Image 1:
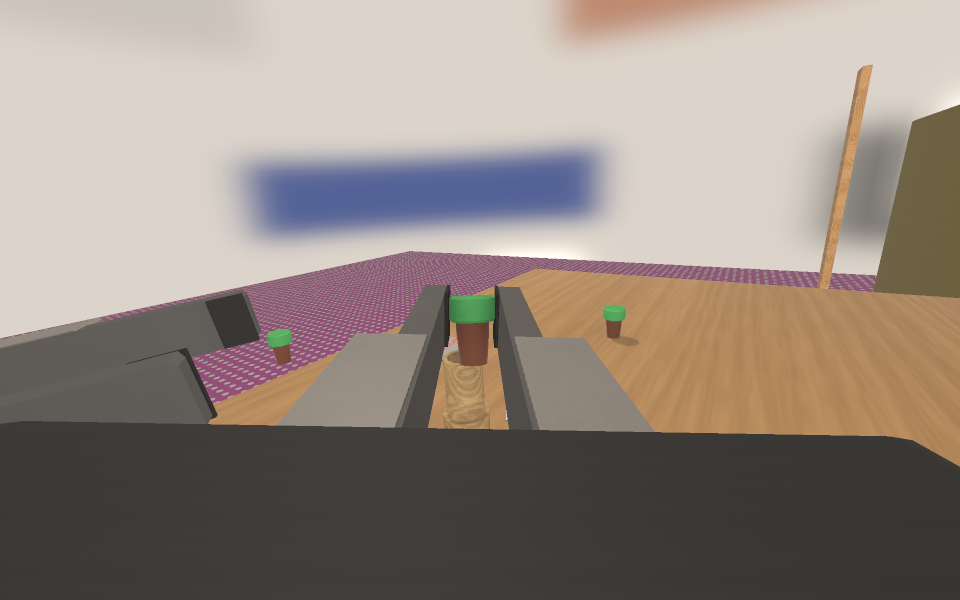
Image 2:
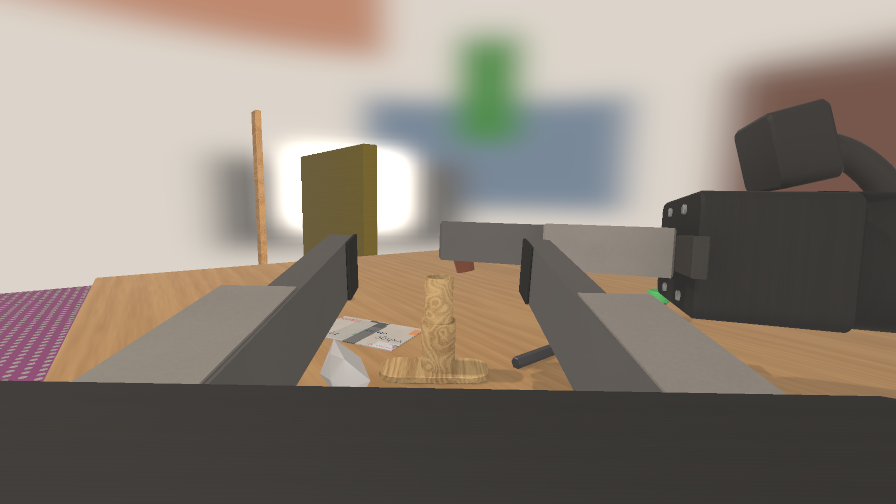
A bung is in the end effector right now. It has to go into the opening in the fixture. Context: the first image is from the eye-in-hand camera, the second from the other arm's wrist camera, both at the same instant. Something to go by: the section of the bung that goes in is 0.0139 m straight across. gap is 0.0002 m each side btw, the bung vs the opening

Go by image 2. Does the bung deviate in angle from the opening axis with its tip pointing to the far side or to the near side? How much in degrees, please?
5° to the near side
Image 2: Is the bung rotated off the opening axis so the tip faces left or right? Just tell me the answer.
right
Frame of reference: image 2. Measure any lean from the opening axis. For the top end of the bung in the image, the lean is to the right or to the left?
left
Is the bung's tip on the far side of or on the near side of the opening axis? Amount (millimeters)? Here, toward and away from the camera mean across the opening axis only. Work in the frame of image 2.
0.5 mm to the far side
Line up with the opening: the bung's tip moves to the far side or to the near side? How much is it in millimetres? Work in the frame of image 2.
0.5 mm to the near side
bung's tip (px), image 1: (473, 363)
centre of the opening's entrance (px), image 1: (462, 356)
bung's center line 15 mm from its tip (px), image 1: (472, 327)
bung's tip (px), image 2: (465, 271)
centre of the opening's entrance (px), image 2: (439, 276)
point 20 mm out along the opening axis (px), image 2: (439, 245)
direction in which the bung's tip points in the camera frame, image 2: [0.19, 0.98, 0.04]
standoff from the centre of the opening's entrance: 3.8 mm
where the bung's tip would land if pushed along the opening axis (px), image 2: (465, 277)
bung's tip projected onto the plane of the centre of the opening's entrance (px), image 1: (474, 371)
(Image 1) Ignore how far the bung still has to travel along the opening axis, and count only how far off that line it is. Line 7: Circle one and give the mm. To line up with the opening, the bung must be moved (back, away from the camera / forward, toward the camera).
Back, away from the camera, 16.2 mm
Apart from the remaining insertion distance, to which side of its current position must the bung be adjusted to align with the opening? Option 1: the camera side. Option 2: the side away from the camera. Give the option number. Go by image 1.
2
